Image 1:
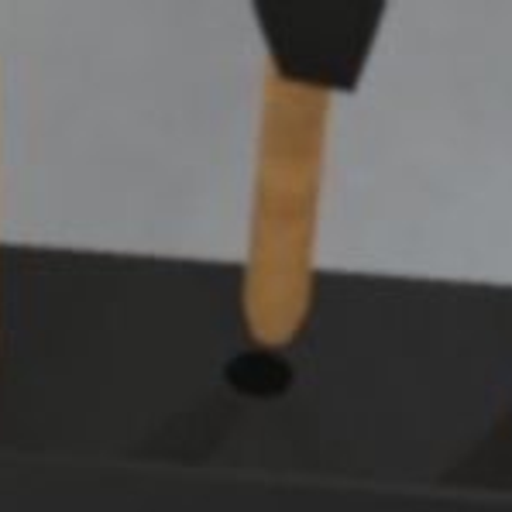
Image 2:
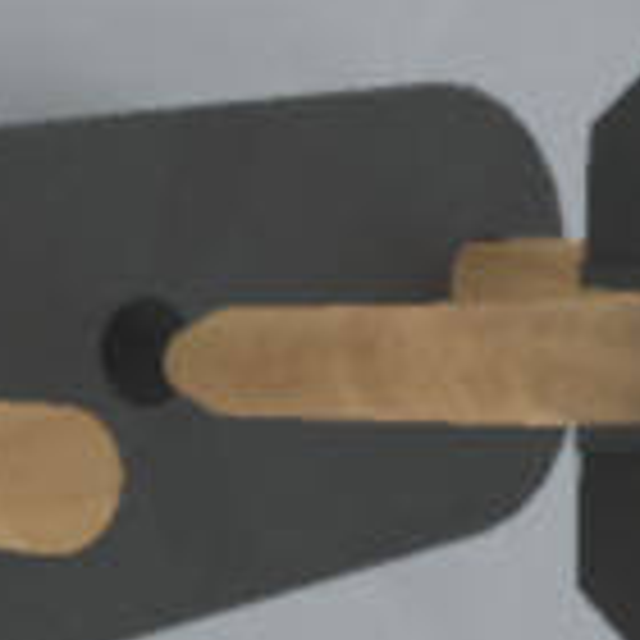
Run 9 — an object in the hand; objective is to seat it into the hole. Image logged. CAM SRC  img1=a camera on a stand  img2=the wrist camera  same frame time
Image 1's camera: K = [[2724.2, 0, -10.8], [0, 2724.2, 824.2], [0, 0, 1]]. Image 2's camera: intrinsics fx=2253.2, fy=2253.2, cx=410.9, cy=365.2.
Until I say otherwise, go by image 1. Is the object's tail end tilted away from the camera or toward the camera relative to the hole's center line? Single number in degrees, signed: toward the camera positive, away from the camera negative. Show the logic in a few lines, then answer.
If it were straight, the object would be seen about 50° from end-on
It's seen about 49° from end-on
Its tail end leans 50 - 49 = 1° toward the camera, so its tip points away from the camera
=> 1

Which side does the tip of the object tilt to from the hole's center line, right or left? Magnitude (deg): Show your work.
Tip at (272, 331)
20 mm back along its center line: (290, 150)
If it were straight, that would be at (294, 147)
The difference has a component of 3.2 px left
At about 11.98 px/mm, that's 3.2 / 11.98 = 0.3 mm
Its tail end leans asin(0.3 / 20) = 1° that way, so its tip points right
=> right, 1°
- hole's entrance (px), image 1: (259, 374)
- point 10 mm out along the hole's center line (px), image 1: (269, 287)
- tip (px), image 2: (190, 361)
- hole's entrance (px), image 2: (147, 351)
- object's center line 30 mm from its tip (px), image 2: (608, 364)
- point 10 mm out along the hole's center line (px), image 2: (261, 355)
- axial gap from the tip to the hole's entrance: 4.8 mm
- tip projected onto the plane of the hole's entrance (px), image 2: (137, 360)
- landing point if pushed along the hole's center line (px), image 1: (267, 372)

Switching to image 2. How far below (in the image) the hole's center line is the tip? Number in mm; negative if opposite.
0.5

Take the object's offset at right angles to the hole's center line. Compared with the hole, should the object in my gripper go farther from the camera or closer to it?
It should go farther from the camera.

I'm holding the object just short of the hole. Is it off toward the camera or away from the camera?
It's off toward the camera.
